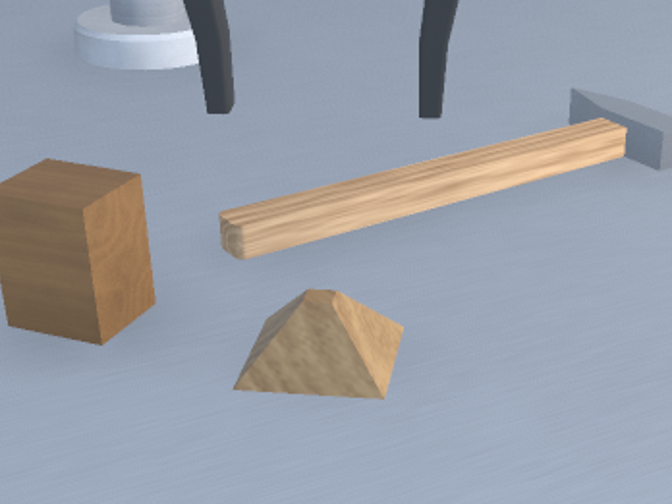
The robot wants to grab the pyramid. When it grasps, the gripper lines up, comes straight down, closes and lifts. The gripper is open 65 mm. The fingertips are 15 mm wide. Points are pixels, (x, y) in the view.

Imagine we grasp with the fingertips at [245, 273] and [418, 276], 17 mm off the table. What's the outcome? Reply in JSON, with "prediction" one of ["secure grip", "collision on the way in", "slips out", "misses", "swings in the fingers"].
{"prediction": "misses"}
